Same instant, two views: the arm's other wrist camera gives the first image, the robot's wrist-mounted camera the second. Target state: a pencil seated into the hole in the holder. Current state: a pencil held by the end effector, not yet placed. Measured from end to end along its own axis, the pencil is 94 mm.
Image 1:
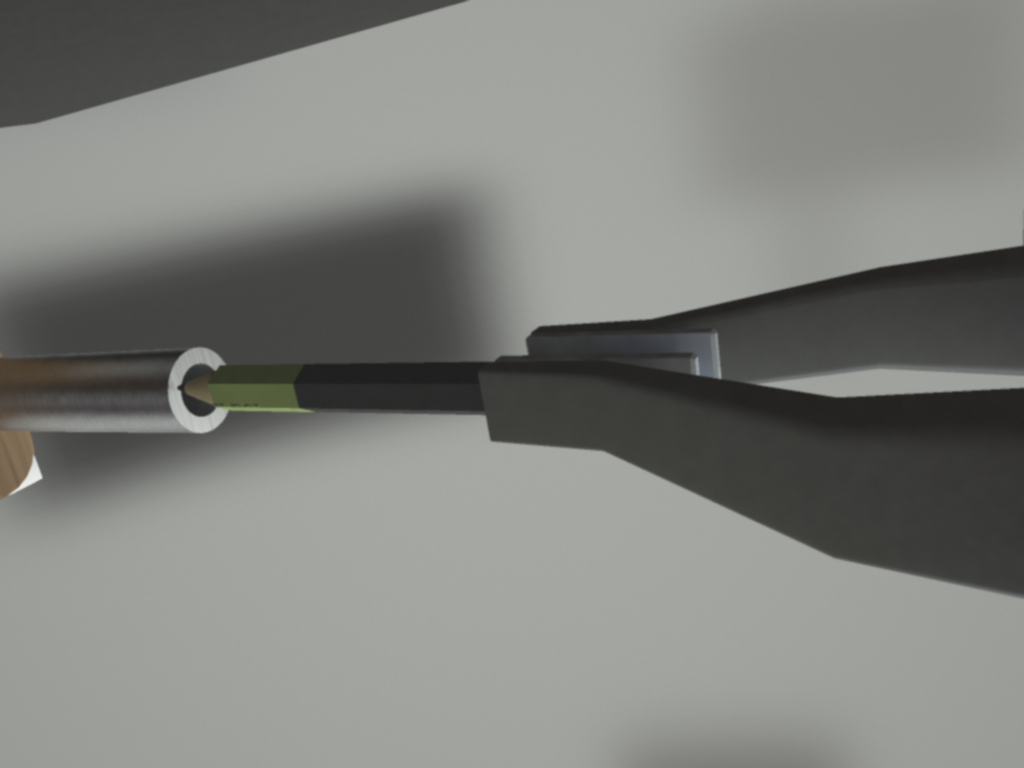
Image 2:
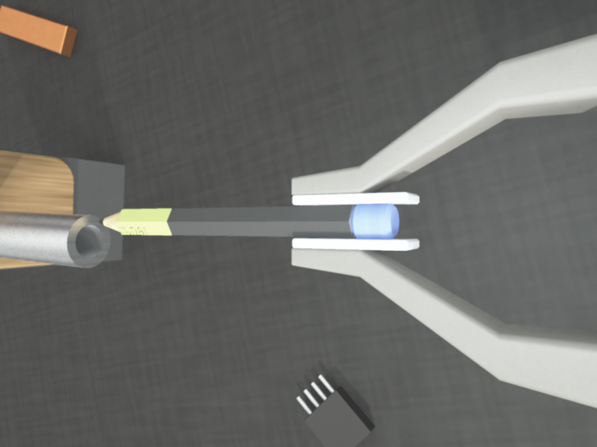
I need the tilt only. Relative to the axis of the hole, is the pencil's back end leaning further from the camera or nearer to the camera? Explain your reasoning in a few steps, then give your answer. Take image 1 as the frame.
Leading end at [178, 387]
50 mm back along its center line: [405, 388]
If it were straight, that would be at [411, 382]
The difference has a component of 6.6 px nearer to the camera
At about 3.37 px/mm, that's 6.6 / 3.37 = 2.0 mm
Its back end leans asin(2.0 / 50) = 2° that way, so its leading end points further from the camera
Answer: nearer
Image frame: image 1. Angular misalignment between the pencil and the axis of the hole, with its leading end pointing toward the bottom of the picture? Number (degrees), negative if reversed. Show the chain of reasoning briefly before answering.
Leading end at [178, 387]
50 mm back along its center line: [405, 388]
If it were straight, that would be at [411, 382]
The difference has a component of 5.5 px toward the bottom of the picture
At about 6.32 px/mm, that's 5.5 / 6.32 = 0.9 mm
Its back end leans asin(0.9 / 50) = 1° that way, so its leading end points toward the top of the picture
Answer: -1
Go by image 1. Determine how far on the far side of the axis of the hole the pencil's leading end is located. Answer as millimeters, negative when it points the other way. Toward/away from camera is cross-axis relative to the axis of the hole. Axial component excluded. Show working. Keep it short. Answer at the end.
Image 1: leading end at [178, 387], hole at [201, 390]
Image 2: leading end at [99, 222], hole at [89, 241]
Let g be the gap along the axis, d the offset away from image 1's camera, and s the offset downward in image 1
s ≈ -0.5 mm
In image 1 it looks -4.0 mm out along the axis: 0.71 g + 0.71 d = -4.0
In image 2 it looks -6.4 mm across the axis (down is positive): 0.97 d - 0.24 s = -6.4
Solving: g = 1.1 mm, d = -6.7 mm
Answer: -6.7
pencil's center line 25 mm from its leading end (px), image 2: [160, 221]
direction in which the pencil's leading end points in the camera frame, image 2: [-0.89, 0.00, 0.46]
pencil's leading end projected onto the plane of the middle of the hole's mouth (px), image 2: [97, 221]
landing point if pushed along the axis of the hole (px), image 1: [174, 387]
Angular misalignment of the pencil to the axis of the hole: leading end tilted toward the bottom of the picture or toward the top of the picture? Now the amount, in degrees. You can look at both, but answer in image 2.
2° down
